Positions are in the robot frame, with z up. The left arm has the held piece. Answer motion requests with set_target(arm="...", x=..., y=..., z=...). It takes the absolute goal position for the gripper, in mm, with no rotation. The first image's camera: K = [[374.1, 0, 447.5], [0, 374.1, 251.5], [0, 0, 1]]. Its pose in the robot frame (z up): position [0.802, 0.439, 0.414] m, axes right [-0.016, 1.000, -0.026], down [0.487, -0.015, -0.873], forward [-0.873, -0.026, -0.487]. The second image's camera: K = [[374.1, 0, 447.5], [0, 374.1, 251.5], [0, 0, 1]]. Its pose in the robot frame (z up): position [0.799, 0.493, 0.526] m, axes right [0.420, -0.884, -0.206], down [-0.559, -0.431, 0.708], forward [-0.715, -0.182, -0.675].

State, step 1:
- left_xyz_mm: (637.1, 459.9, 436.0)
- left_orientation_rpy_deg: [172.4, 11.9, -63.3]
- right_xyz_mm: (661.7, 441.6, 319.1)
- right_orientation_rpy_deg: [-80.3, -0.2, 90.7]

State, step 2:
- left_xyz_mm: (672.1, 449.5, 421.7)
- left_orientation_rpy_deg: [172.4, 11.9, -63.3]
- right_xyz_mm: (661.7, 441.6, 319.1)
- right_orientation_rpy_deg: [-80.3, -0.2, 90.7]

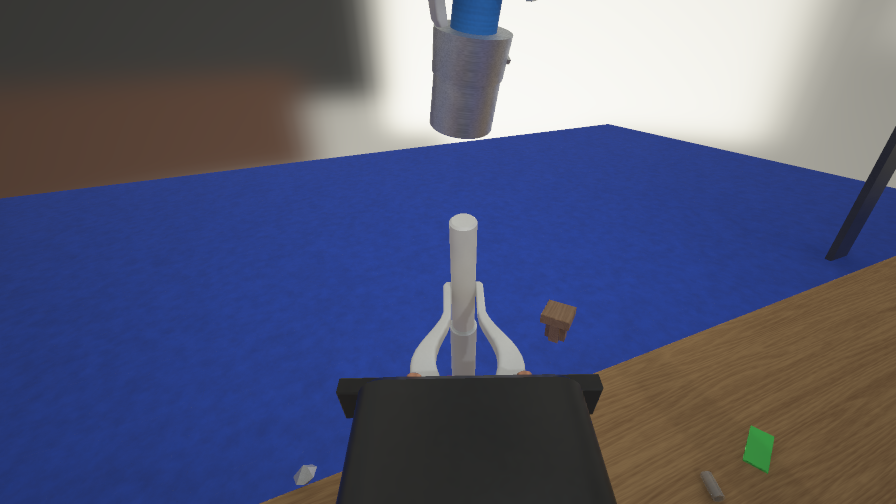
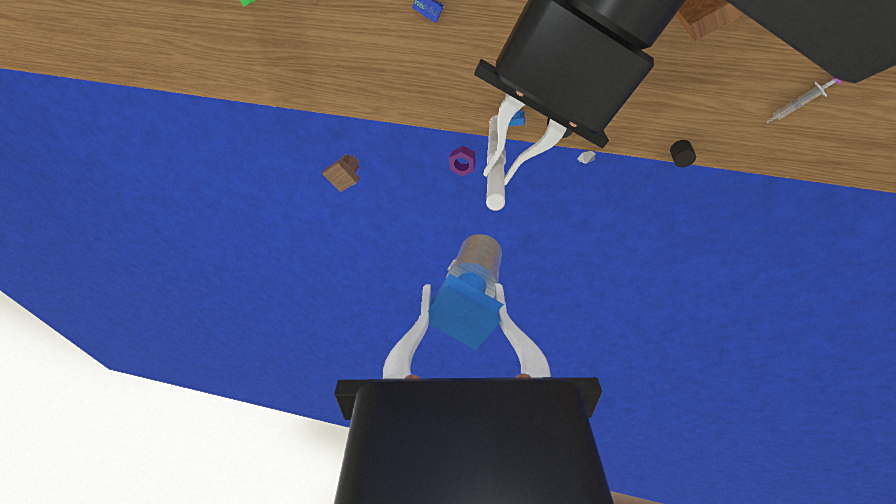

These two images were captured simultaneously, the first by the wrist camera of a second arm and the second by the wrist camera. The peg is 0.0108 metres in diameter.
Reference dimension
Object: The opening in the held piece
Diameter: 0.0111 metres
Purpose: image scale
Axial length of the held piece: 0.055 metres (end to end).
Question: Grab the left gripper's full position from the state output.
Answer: (672.1, 449.5, 421.7)
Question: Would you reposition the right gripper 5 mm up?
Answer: set_target(arm="right", x=661.7, y=441.6, z=324.1)
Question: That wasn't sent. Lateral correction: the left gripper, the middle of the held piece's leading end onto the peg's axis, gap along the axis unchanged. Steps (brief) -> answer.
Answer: Now at (672.1, 449.5, 421.7)
Move by (14.7, 0.6, -3.3)
x: 672.1 + 14.7 = 686.8
y: 449.5 + 0.6 = 450.1
z: 421.7 - 3.3 = 418.4
So: set_target(arm="left", x=686.8, y=450.1, z=418.4)
